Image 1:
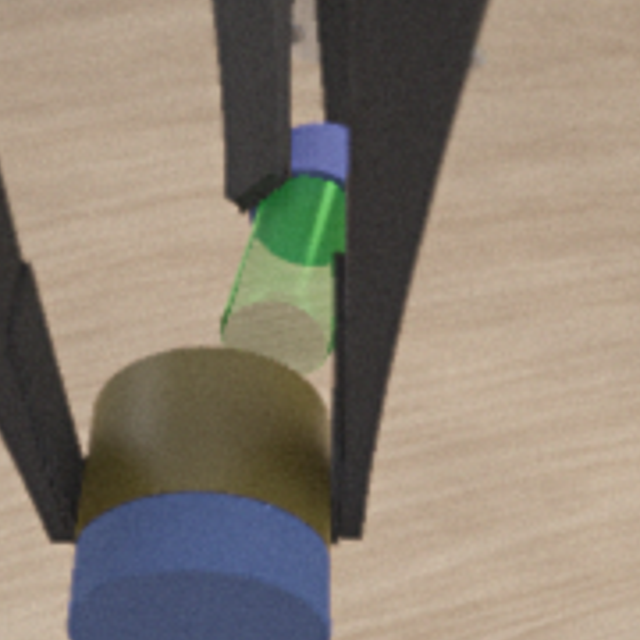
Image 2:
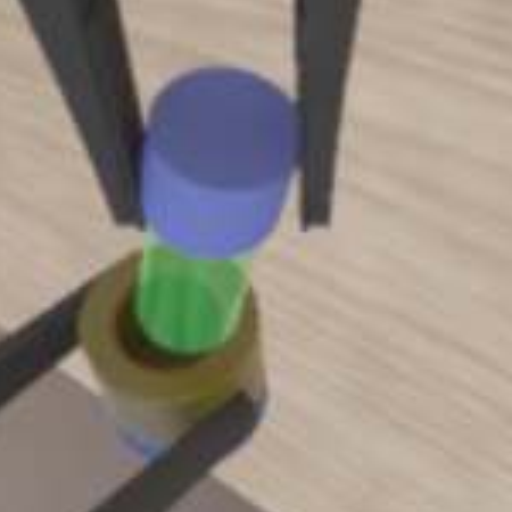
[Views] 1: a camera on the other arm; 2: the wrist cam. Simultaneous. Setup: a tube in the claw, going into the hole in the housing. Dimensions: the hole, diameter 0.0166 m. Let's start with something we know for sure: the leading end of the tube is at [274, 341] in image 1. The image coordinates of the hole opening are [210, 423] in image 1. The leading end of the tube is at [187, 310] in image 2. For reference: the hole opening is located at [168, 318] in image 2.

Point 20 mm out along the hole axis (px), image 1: [219, 301]
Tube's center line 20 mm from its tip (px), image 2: [203, 234]
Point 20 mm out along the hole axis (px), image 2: [149, 249]
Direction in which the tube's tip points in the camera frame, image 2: [-0.19, 0.33, 0.93]
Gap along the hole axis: 13 mm
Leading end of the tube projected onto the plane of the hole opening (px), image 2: [196, 350]
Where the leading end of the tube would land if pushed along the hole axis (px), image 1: [272, 420]
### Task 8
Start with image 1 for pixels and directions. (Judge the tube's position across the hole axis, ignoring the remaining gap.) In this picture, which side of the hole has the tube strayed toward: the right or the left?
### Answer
It has strayed toward the right.
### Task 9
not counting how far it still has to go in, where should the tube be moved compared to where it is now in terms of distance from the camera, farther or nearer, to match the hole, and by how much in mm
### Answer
farther, 1 mm
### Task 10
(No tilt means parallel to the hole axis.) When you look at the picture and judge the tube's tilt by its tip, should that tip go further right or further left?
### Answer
The tip should go further right.
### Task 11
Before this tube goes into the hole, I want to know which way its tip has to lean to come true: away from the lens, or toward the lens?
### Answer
Away from the lens
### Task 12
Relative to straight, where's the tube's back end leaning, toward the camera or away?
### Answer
It's leaning away from the camera.
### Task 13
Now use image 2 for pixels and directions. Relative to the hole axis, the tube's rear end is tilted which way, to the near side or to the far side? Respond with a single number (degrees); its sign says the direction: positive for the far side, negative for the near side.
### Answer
-3
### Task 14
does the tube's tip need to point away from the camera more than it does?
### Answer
no
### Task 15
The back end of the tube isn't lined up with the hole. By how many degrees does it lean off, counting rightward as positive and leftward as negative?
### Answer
+11°
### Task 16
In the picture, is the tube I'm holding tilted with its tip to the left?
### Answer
Yes
